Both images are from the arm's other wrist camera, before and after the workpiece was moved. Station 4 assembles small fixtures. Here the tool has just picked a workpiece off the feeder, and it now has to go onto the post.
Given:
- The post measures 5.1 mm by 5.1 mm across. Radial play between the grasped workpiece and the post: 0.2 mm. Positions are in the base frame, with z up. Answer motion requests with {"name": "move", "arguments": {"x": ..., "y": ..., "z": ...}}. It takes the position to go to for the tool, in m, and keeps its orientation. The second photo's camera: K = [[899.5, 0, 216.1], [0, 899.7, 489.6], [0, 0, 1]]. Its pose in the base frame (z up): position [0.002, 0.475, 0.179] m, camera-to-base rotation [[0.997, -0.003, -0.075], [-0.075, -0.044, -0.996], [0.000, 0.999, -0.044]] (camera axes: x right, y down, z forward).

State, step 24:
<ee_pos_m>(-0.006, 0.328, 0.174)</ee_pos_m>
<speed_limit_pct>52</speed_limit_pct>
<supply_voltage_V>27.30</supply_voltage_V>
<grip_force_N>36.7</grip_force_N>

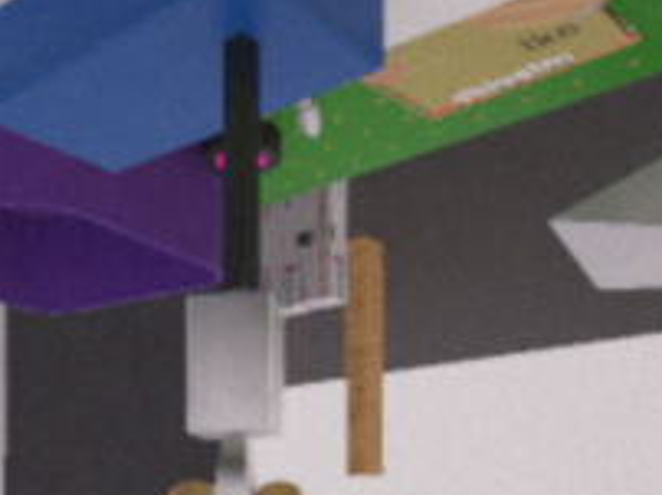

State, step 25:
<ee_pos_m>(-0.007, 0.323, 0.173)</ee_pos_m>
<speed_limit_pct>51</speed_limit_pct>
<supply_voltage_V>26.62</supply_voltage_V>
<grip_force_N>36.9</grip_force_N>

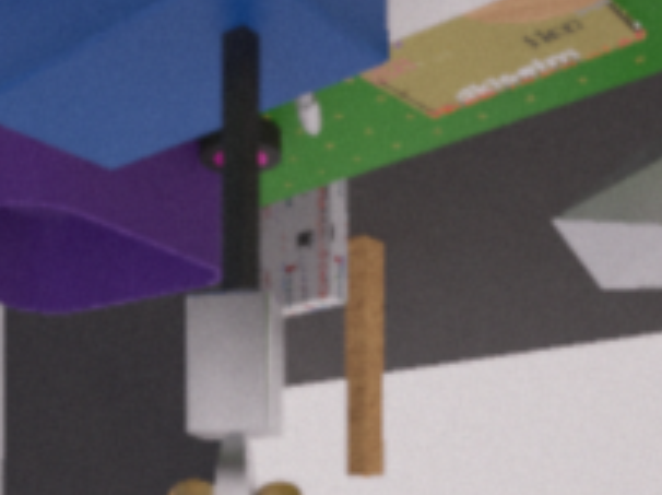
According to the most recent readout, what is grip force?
36.9 N
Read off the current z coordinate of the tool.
0.173
